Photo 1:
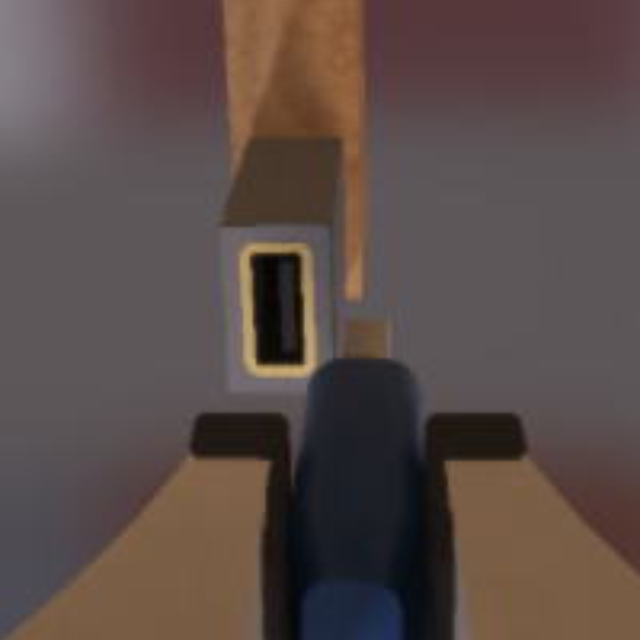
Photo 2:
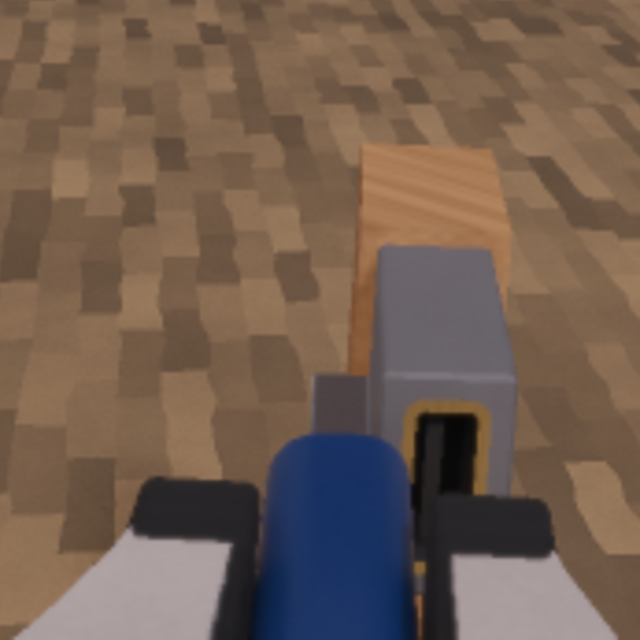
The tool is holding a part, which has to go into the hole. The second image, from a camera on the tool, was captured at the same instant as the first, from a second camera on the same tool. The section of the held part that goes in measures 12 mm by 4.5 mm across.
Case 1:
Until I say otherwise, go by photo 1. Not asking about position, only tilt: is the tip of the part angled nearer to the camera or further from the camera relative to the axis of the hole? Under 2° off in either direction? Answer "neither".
neither
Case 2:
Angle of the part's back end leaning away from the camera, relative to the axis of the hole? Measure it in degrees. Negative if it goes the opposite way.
-1
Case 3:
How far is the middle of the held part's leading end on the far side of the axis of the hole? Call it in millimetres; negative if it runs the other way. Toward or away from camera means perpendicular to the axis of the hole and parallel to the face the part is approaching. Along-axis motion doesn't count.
4.0
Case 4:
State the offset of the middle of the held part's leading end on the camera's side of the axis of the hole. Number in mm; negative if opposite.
-4.0
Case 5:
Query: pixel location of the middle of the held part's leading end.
[368, 375]
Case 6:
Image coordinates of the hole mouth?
[278, 310]
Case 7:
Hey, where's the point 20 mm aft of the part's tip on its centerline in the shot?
[361, 479]
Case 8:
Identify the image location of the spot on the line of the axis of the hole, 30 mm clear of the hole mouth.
[247, 467]
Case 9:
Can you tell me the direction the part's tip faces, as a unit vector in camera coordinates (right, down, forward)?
[0.10, -0.36, 0.93]
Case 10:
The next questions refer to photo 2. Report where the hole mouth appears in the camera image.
[442, 487]
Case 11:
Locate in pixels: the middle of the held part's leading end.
[335, 446]
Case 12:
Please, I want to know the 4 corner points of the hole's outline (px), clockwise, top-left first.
[416, 411], [479, 413], [468, 562], [405, 561]
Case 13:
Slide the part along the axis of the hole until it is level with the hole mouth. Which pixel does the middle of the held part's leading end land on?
[336, 421]
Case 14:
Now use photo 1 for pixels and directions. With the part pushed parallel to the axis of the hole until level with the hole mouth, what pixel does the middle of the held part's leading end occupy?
[369, 357]
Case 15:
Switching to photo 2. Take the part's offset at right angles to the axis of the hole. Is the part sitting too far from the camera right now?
No
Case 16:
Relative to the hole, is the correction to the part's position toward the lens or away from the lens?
Away from the lens
